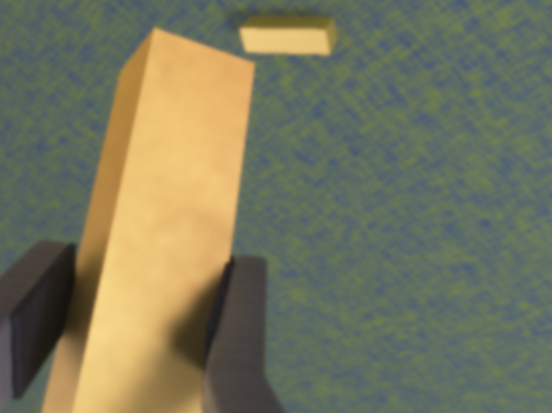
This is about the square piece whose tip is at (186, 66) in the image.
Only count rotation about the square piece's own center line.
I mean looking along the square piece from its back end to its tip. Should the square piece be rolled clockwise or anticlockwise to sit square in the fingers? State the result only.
anticlockwise
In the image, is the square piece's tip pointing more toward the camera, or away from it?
away
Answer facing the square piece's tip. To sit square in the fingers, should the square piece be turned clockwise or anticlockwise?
clockwise
